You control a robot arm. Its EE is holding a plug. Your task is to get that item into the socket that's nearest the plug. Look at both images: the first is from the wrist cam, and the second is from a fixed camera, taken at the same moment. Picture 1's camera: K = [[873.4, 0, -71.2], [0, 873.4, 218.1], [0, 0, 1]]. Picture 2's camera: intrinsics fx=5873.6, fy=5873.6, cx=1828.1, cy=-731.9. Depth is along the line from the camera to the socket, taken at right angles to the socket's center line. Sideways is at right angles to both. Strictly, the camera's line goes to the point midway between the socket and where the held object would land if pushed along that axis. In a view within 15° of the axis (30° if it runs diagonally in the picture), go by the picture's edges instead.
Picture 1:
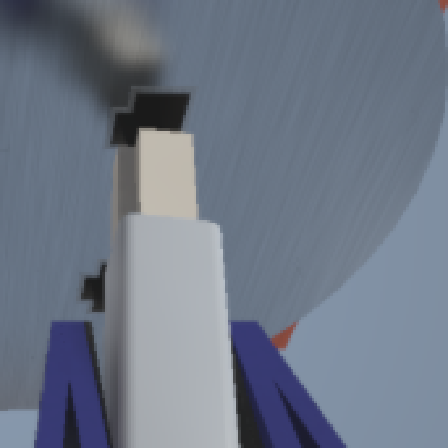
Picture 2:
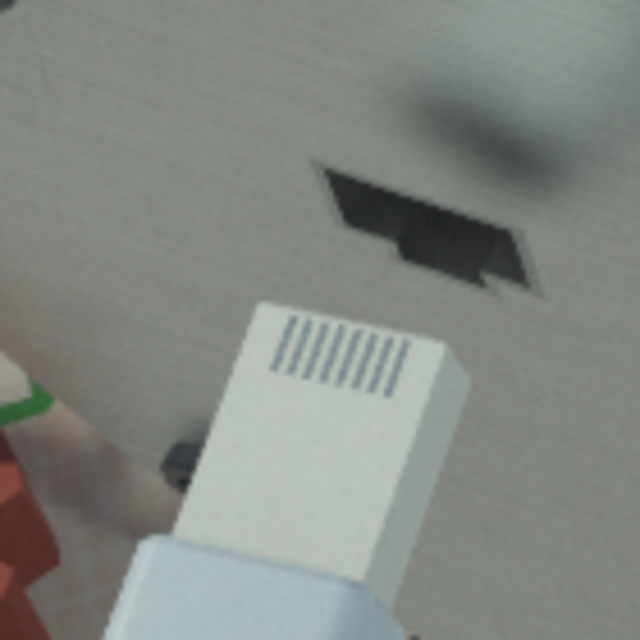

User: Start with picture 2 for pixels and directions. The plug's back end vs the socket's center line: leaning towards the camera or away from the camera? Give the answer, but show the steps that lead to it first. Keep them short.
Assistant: If it were straight, the plug would be seen about 70° from end-on
It's seen about 76° from end-on
Its back end leans 76 - 70 = 6° away from the camera, so its leading end points towards the camera
Answer: Away
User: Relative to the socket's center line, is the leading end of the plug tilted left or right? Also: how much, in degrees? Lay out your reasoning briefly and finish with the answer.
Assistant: Leading end at (367, 338)
10 mm back along its center line: (308, 500)
If it were straight, that would be at (285, 486)
The difference has a component of 27.0 px right
At about 17.46 px/mm, that's 27.0 / 17.46 = 1.5 mm
Its back end leans asin(1.5 / 10) = 9° that way, so its leading end points left
Answer: 9 degrees left
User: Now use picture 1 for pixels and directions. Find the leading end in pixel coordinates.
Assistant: (157, 160)
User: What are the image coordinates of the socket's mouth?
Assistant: (155, 129)
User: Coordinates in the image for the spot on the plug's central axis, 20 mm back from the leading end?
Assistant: (160, 283)
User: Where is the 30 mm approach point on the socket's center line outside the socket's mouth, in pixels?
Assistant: (203, 294)
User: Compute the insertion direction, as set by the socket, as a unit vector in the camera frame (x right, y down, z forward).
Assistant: [0.00, -0.70, 0.71]
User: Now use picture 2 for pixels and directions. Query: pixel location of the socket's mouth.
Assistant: (427, 227)
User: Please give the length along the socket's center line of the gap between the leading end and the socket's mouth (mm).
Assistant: 7.2
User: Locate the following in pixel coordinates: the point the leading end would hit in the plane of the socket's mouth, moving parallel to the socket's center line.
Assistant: (424, 234)
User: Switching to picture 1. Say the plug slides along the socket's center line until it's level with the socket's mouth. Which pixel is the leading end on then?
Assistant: (147, 126)
